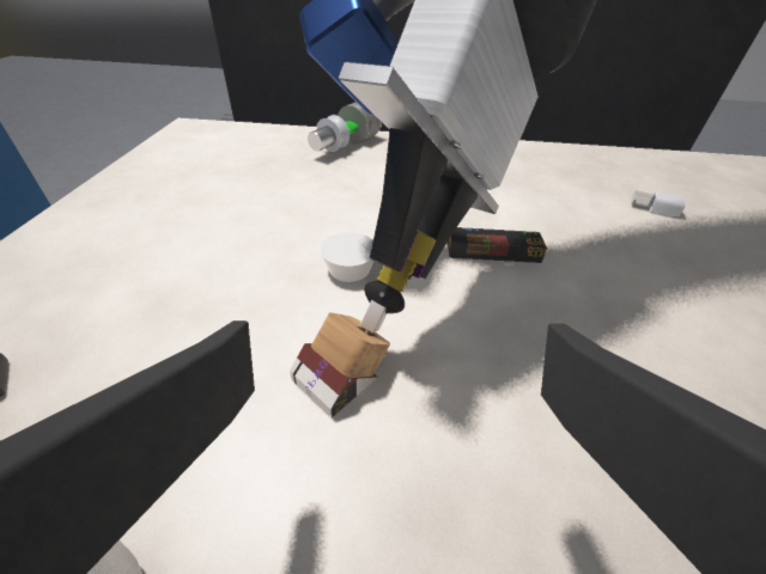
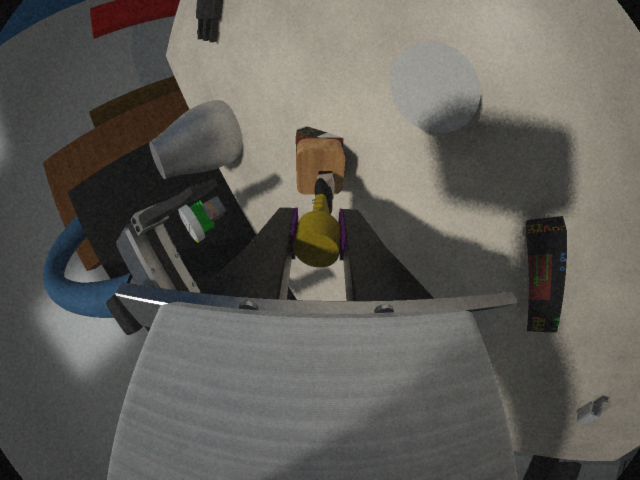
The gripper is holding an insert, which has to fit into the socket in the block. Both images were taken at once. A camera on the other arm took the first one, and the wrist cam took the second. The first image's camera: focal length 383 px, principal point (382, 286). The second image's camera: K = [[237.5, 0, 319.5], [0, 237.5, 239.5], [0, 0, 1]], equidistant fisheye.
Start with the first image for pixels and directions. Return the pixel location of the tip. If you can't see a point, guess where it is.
(369, 327)
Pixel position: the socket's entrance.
(367, 331)
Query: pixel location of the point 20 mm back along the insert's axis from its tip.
(386, 292)
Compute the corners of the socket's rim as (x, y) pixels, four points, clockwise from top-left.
(356, 326), (365, 327), (378, 336), (369, 335)
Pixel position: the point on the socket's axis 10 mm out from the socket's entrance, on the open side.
(377, 314)
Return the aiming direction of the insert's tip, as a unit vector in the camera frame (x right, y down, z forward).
[-0.42, 0.88, 0.22]
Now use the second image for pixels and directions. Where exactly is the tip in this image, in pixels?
(326, 179)
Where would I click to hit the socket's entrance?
(326, 177)
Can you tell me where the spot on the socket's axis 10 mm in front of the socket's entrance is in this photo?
(327, 187)
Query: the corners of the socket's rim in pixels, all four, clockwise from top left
(318, 171), (334, 171), (333, 184), (318, 184)
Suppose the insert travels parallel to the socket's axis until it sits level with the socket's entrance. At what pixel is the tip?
(326, 177)
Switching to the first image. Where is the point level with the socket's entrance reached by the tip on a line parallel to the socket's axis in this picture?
(367, 331)
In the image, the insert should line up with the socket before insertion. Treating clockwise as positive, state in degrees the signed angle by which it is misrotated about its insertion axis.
-14°
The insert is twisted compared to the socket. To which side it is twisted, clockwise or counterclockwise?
Counterclockwise
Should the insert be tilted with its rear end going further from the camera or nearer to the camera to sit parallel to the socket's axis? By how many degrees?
further, 7 degrees
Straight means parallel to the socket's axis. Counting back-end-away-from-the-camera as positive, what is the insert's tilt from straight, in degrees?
-7 degrees
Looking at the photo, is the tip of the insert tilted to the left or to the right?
To the right.
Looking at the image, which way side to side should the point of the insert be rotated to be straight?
Left
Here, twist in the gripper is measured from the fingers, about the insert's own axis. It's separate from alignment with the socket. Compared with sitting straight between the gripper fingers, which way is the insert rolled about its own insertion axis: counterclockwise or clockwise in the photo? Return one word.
counterclockwise
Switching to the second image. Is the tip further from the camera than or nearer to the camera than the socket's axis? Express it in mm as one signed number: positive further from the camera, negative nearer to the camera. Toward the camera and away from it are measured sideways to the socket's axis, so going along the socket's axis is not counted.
-0.1
